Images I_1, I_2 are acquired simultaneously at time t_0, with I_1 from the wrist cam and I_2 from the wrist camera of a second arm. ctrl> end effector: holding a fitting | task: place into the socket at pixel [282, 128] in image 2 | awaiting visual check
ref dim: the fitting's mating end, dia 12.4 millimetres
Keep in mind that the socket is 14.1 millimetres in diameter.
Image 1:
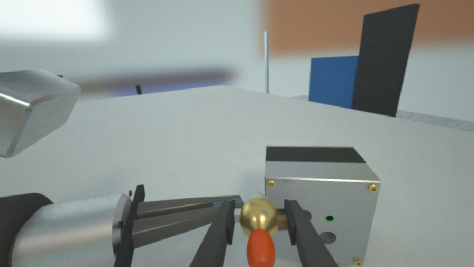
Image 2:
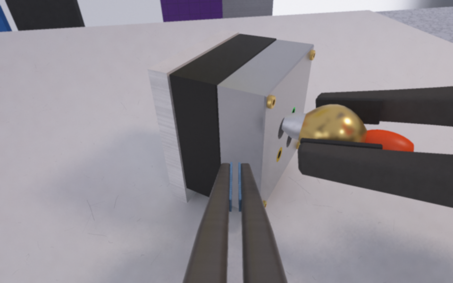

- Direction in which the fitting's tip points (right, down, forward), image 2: [-0.92, -0.29, 0.28]
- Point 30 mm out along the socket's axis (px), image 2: [331, 141]

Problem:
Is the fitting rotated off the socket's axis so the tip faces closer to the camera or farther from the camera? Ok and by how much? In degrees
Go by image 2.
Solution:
7.7 degrees closer

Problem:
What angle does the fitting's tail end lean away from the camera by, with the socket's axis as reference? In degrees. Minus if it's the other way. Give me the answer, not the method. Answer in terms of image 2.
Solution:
7.7
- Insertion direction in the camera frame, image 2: [-0.87, -0.27, 0.41]
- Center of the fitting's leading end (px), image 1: [258, 195]
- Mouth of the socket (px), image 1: [302, 216]
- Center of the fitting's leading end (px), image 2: [284, 121]
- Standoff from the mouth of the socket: 11.0 mm

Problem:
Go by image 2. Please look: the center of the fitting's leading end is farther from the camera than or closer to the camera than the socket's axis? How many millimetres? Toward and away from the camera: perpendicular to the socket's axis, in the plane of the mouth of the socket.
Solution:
44.2 mm closer

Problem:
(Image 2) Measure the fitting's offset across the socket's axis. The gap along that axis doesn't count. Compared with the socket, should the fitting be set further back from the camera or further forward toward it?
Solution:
Further back
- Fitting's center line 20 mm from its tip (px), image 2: [328, 134]

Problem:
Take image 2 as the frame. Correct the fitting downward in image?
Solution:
Yes
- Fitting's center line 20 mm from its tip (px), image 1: [259, 216]
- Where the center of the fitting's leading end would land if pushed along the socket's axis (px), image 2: [261, 116]
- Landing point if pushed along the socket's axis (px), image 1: [259, 186]
